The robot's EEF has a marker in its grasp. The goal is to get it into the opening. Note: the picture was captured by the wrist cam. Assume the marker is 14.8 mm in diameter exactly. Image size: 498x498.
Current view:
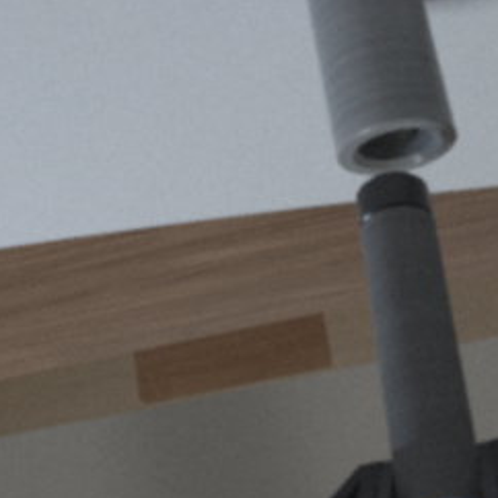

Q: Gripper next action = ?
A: Tilt the marker's rear end 2.3 degrees right and 15.1 degrees away from the camera, pivoting on its leading end. Move the marker 2.9 mm right. Then guide it straight in.
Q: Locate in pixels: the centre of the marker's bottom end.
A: (391, 190)
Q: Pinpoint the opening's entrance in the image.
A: (397, 149)
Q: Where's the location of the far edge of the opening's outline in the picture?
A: (400, 164)
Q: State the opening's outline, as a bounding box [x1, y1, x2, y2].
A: [359, 131, 435, 166]
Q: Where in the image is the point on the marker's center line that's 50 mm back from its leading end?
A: (429, 420)
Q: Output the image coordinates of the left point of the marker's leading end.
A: (360, 196)
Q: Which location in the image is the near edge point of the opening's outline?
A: (394, 133)
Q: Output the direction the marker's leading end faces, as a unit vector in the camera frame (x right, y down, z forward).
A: [-0.16, -0.86, 0.49]
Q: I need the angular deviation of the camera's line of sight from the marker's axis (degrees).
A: 53.0 degrees
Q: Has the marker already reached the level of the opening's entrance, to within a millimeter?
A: No
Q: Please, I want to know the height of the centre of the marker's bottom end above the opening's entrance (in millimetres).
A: 8.7 mm
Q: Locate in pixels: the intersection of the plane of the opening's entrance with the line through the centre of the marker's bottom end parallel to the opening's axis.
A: (383, 152)
